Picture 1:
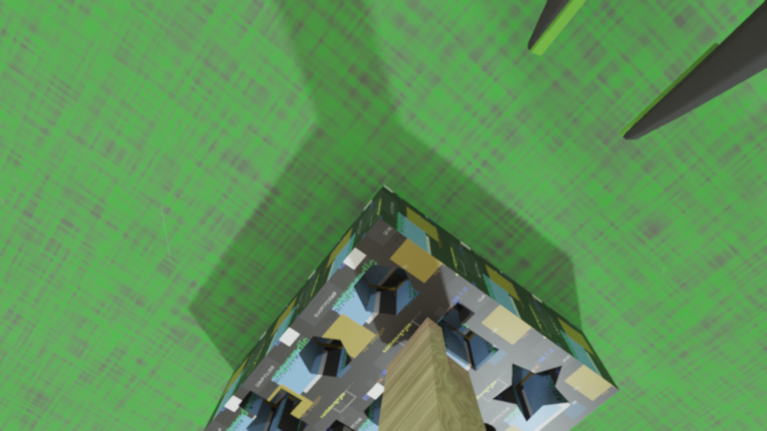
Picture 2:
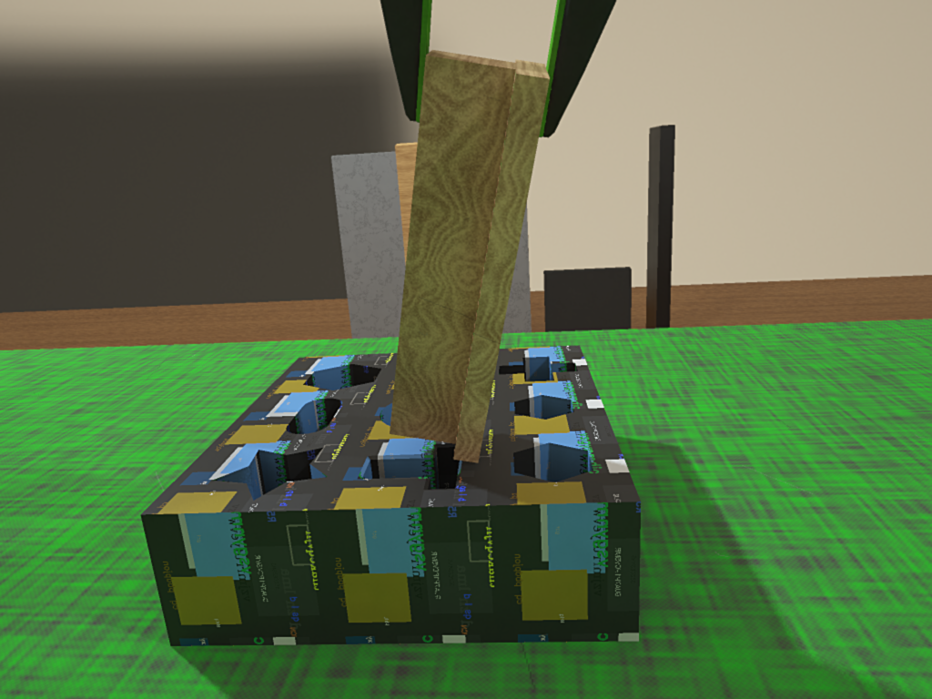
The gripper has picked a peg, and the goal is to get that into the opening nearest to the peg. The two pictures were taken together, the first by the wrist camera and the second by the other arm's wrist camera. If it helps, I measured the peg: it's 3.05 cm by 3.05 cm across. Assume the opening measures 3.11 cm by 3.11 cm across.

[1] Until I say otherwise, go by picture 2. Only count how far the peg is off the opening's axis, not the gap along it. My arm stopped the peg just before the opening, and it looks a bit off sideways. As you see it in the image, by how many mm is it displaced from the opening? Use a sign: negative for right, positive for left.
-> -9.4 mm

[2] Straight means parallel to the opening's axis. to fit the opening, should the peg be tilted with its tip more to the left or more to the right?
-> right

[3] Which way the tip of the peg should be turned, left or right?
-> It should be turned to the right.

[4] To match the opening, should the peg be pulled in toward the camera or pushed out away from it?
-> Pulled in

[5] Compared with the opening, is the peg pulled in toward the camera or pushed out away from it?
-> Pushed out

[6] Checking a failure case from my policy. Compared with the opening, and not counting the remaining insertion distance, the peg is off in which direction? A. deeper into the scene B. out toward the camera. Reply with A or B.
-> A

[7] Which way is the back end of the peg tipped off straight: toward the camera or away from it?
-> The back end is tipped toward the camera.

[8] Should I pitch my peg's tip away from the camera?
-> No.

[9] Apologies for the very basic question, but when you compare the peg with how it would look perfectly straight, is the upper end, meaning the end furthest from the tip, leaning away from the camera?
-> No
